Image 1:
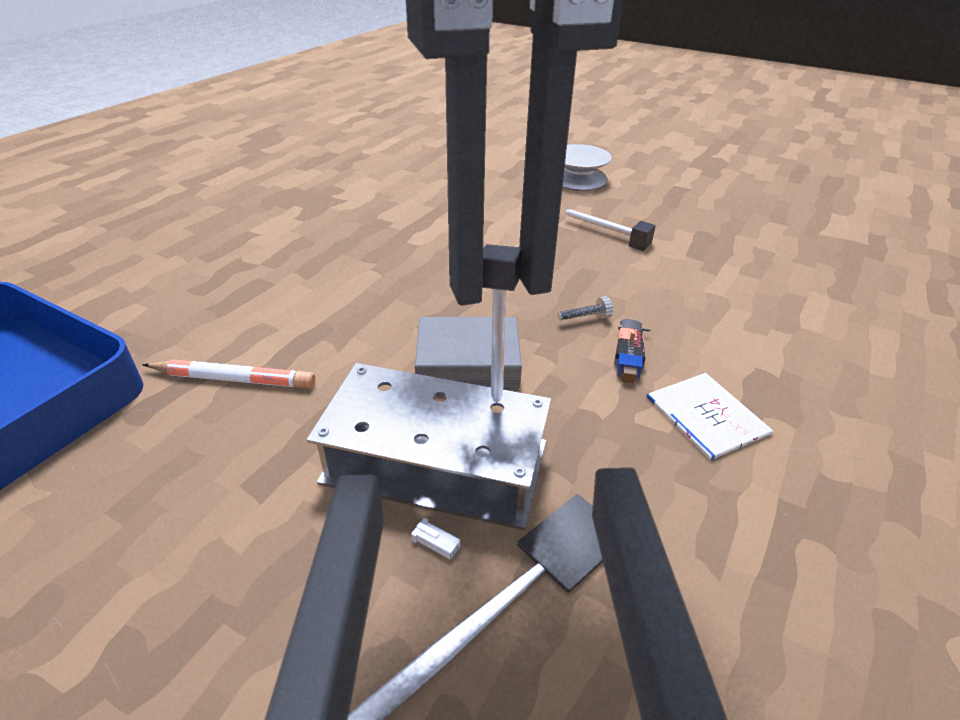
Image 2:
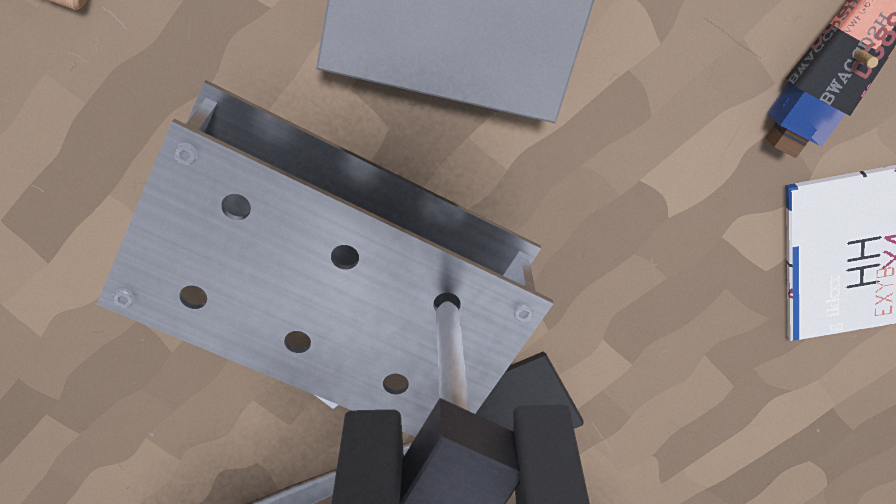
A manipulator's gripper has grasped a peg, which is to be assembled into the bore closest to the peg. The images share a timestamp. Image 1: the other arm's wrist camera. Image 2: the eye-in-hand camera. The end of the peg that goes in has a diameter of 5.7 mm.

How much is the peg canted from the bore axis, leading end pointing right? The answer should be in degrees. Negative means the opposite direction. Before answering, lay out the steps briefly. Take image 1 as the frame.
Leading end at x=496, y=400
50 mm back along its center line: x=498, y=304
If it were straight, that would be at x=500, y=312
The difference has a component of 2.3 px left
At about 2.38 px/mm, that's 2.3 / 2.38 = 1.0 mm
Its rear end leans asin(1.0 / 50) = 1° that way, so its leading end points right
Answer: 1

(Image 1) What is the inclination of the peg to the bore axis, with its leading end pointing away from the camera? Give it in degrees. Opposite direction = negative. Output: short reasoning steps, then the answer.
If it were straight, the peg would be seen about 47° from end-on
It's seen about 54° from end-on
Its rear end leans 54 - 47 = 7° away from the camera, so its leading end points towards the camera
Answer: -7

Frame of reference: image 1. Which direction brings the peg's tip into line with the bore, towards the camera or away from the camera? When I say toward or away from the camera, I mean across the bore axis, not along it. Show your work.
Image 1: leading end at x=496, y=400, bore at x=497, y=407
Image 2: leading end at x=447, y=308, bore at x=447, y=304
Let g be the gap along the axis, d the offset away from image 1's camera, and s the offset to the right in image 1
s ≈ -0.4 mm
In image 1 it looks 3.5 mm out along the axis: 0.72 g + 0.7 d = 3.5
In image 2 it looks 0.9 mm out along the axis: 0.53 g - 0.8 d + 0.27 s = 0.9
Solving: g = 3.7 mm, d = 1.2 mm
Answer: towards

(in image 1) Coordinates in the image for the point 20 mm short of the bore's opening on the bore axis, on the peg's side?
x=498, y=375

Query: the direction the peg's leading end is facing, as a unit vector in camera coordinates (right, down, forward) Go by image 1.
[0.00, 0.85, 0.53]

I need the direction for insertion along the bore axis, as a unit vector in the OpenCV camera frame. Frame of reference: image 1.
[-0.02, 0.77, 0.64]

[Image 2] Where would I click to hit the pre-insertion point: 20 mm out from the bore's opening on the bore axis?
x=447, y=350

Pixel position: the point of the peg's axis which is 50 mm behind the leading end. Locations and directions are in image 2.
x=455, y=417

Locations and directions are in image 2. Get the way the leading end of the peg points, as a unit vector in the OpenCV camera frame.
[-0.03, -0.35, 0.94]

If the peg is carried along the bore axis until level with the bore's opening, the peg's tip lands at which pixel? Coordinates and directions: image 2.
x=447, y=300

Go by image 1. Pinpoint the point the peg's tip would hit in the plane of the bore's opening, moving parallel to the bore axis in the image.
x=496, y=405

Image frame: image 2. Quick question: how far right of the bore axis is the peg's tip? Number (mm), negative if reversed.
0.0
